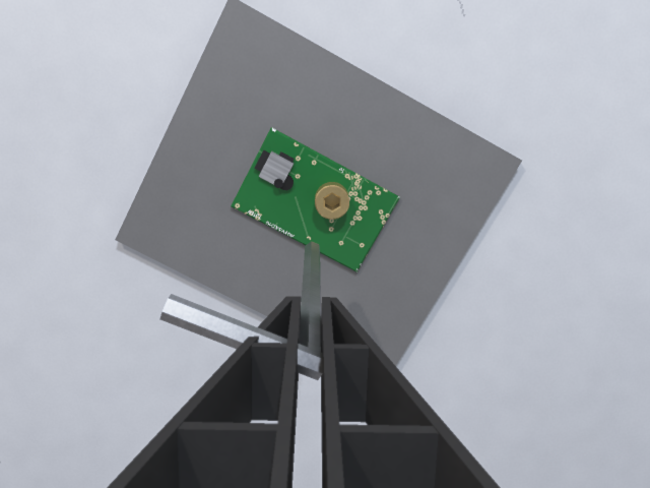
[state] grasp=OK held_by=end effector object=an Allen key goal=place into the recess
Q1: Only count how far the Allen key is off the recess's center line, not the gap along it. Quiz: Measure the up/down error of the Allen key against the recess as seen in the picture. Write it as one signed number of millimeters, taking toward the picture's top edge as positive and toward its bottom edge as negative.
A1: -10.7 mm
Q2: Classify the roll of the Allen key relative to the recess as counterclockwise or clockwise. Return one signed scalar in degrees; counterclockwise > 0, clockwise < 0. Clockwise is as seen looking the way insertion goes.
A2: 5
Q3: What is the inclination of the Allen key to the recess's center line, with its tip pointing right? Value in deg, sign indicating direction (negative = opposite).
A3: -1
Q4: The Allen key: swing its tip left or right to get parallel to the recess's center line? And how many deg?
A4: right, 1 deg
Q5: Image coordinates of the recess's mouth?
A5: [332, 202]
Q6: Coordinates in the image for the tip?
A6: [312, 248]
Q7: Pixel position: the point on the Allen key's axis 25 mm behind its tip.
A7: [311, 272]
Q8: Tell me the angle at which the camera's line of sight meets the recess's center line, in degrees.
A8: 11 deg
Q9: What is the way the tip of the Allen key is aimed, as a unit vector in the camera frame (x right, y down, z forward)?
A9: [-0.01, -0.25, 0.97]
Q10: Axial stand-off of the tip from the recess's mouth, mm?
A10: Unclear when looking along the axis: roughly 12 to 35 mm. A side view would settle it.
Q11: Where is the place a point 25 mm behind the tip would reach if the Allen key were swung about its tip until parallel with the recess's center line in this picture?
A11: [310, 272]
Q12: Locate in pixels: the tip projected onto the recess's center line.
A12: [332, 215]
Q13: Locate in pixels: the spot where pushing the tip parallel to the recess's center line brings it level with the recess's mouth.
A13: [313, 233]
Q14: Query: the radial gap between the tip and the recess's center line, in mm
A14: 12.4 mm
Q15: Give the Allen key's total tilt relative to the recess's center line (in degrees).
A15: 1 deg
